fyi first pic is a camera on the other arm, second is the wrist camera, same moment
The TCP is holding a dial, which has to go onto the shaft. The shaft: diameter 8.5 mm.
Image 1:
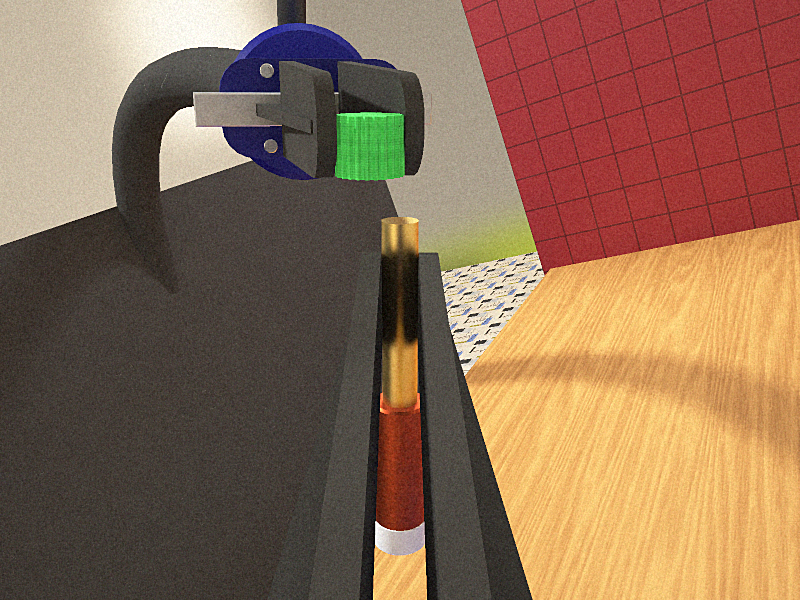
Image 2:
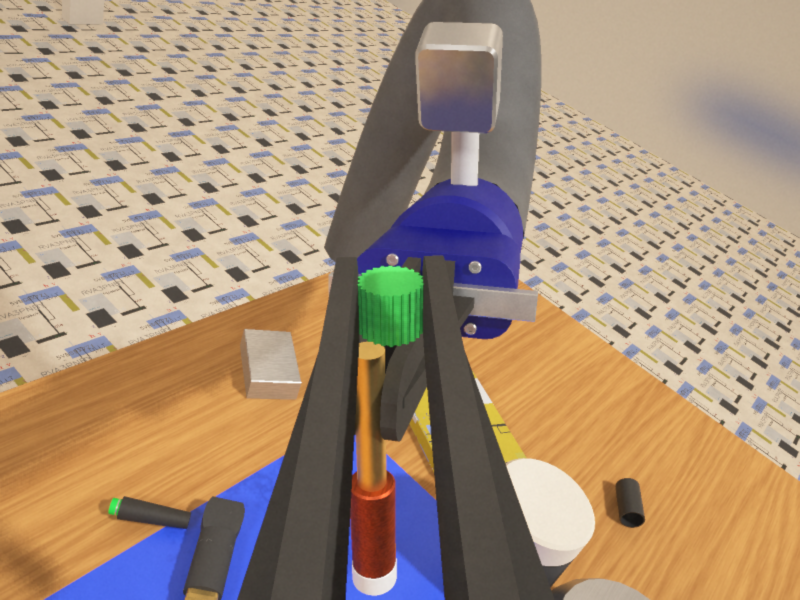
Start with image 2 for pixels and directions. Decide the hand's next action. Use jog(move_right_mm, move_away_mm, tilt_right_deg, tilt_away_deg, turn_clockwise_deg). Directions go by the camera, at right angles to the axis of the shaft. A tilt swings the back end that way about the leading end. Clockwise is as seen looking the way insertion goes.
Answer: jog(-5.7, 5.6, 0, 0, 0)
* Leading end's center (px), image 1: [369, 175]
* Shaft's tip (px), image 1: [399, 220]
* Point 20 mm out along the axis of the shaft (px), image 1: [399, 129]
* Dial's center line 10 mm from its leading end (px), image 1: [369, 130]
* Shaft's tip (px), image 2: [368, 350]
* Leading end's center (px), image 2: [390, 329]
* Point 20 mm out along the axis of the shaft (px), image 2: [366, 281]
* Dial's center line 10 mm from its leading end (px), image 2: [390, 293]
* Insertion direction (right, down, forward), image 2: [0.00, 0.88, 0.48]
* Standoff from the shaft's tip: 9.6 mm
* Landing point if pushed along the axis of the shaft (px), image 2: [391, 362]
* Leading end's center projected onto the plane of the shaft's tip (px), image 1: [370, 216]
